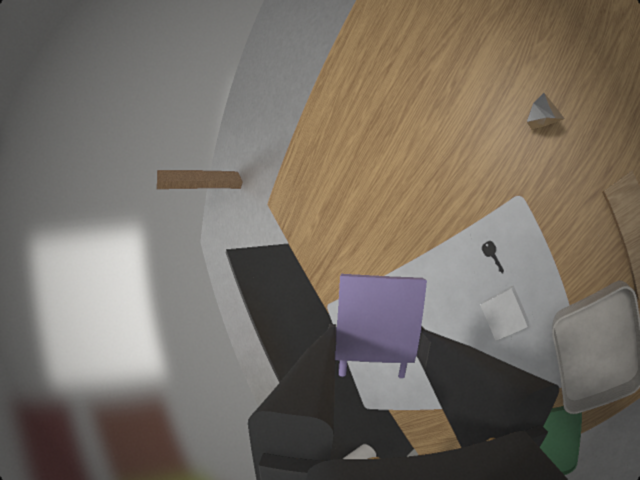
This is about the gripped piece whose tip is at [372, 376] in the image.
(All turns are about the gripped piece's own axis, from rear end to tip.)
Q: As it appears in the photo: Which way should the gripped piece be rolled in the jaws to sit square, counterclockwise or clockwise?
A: Counterclockwise
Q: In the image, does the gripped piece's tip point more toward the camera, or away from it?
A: Away
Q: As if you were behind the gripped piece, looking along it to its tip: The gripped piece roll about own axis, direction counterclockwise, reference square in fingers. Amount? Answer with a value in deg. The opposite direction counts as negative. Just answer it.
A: -4
